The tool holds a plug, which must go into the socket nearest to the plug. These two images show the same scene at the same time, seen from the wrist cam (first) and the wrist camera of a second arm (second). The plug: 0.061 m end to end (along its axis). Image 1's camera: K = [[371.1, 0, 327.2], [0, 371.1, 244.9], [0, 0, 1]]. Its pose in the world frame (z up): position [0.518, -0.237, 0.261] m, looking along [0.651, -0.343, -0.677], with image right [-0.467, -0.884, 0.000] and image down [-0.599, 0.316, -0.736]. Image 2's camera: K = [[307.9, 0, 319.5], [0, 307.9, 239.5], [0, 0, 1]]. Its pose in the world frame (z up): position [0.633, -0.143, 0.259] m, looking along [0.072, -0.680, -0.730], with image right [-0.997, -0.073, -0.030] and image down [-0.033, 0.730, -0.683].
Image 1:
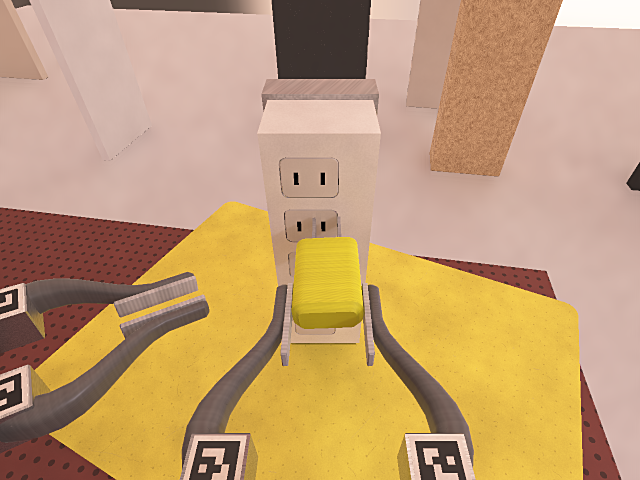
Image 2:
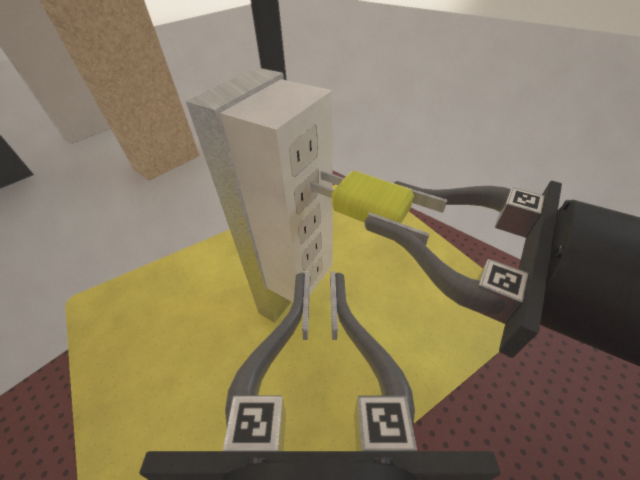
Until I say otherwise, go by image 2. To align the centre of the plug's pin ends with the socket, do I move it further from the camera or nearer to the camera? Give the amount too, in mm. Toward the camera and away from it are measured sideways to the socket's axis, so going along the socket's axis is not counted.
3.0 mm nearer

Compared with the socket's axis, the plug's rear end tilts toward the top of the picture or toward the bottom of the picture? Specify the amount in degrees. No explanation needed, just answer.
1° down
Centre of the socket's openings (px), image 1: (311, 226)
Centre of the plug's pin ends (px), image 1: (326, 221)
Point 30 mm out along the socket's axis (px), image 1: (309, 267)
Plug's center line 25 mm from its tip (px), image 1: (327, 255)
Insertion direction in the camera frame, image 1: [0.00, -0.68, 0.74]
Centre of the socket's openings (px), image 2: (307, 191)
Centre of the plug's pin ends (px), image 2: (315, 180)
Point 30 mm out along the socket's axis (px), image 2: (348, 207)
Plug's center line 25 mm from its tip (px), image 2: (349, 192)
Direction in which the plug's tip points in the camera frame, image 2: [-0.85, -0.38, 0.36]
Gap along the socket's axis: 1.2 mm
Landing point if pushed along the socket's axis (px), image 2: (314, 179)
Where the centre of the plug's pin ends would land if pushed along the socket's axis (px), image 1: (326, 220)

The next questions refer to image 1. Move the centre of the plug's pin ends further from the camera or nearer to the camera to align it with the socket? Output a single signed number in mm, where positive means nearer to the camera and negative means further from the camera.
-4.8

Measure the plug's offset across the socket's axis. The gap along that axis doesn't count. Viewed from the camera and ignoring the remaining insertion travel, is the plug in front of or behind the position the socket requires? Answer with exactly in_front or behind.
in_front
